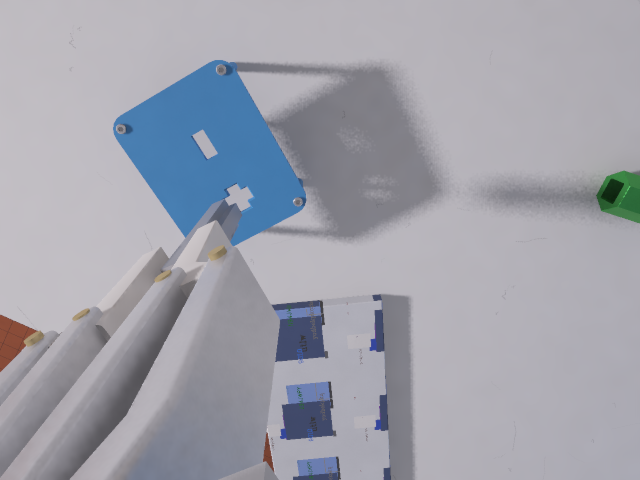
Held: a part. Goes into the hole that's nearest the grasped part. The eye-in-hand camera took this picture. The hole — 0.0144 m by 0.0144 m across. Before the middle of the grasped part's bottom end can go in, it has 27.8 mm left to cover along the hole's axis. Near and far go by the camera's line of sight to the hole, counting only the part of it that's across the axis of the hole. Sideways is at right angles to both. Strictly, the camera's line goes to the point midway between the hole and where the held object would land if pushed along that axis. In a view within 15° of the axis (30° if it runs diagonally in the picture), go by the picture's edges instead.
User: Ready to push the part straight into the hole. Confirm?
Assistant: Not yet. Swing the part's rear end 3° right, pivoting on its tip. Twist it 4° counterclockwise, as seen from its rear end. Move the part 2.5 mm right. Then push it straight in.
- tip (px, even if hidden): x=225, y=214
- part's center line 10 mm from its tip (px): x=221, y=220
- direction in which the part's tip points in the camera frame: [0.00, -0.34, 0.94]
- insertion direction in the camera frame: [-0.03, -0.38, 0.93]
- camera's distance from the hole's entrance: 25.4 cm
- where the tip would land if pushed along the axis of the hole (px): x=234, y=196
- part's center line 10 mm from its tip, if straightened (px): x=222, y=221
